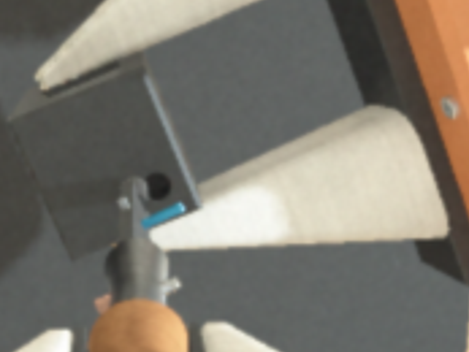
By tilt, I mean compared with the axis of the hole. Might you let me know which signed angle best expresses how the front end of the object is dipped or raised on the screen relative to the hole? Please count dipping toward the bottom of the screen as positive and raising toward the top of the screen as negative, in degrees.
-2.7°
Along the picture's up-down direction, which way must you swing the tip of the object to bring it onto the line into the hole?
Downward
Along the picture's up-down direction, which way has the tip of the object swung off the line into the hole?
Upward
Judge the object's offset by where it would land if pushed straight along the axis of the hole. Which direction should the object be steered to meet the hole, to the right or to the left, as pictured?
It should be steered to the right.
